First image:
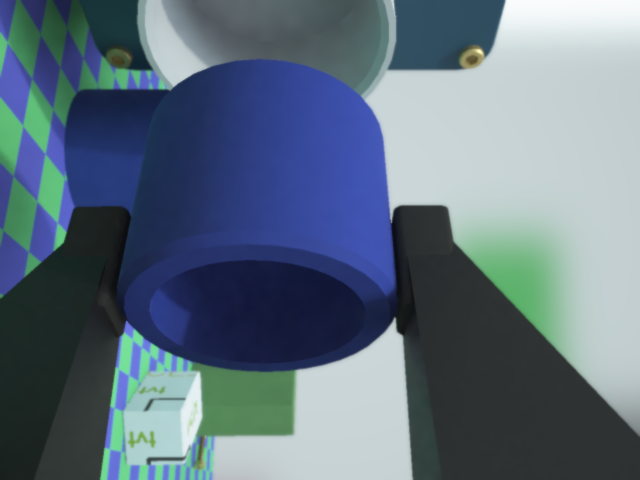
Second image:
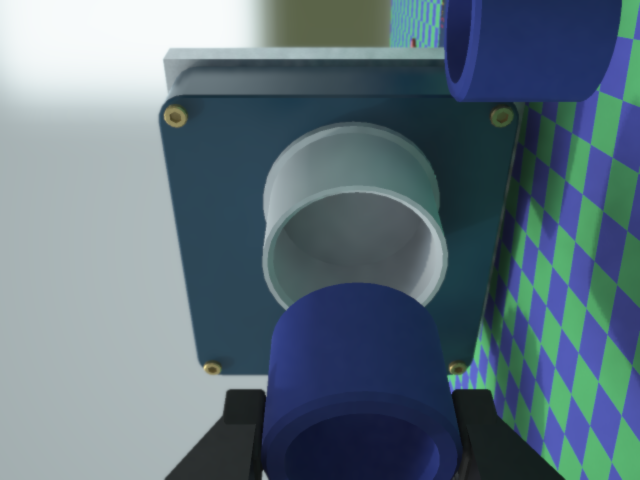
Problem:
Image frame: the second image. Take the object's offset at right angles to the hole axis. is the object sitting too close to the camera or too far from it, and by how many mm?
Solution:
too far from the camera, 0.7 mm

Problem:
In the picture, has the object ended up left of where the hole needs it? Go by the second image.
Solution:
Yes
